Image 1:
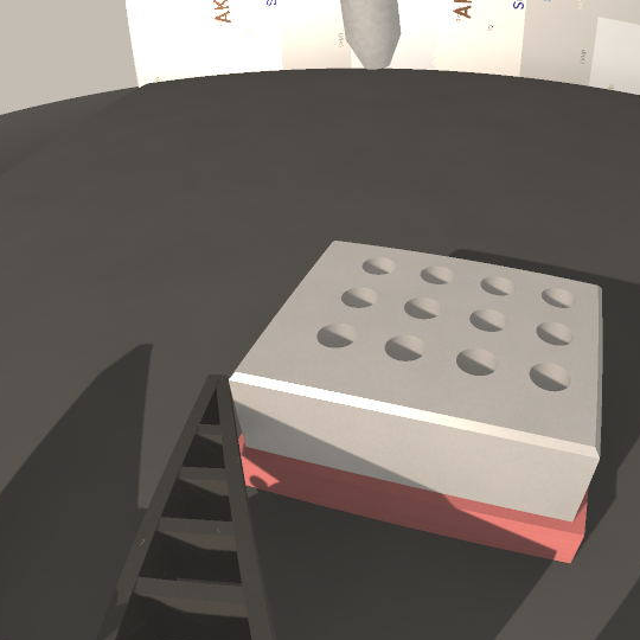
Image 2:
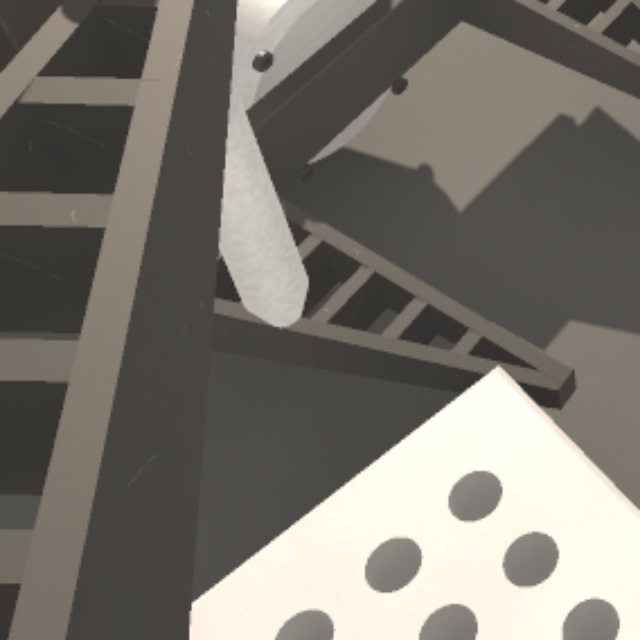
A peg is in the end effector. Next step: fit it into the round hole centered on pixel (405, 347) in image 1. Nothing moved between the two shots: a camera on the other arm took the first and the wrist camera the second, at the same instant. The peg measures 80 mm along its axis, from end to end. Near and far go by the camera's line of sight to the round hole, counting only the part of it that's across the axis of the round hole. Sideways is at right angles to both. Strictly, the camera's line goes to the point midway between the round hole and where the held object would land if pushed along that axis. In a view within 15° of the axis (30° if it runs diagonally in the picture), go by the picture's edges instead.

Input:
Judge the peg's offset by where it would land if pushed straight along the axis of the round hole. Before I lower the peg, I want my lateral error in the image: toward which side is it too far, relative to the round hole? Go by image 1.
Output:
The left.
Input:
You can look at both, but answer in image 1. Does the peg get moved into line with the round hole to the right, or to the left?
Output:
right
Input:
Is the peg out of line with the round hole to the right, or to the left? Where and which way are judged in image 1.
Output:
left
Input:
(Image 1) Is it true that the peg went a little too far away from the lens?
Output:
No
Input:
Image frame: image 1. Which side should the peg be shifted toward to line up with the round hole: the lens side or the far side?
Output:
the far side
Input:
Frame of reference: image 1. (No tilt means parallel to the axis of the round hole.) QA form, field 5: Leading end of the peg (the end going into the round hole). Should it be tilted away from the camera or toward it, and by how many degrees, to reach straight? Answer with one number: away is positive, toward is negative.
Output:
-5°
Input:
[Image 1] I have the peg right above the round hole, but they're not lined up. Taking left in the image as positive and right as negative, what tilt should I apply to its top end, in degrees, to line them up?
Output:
-6°
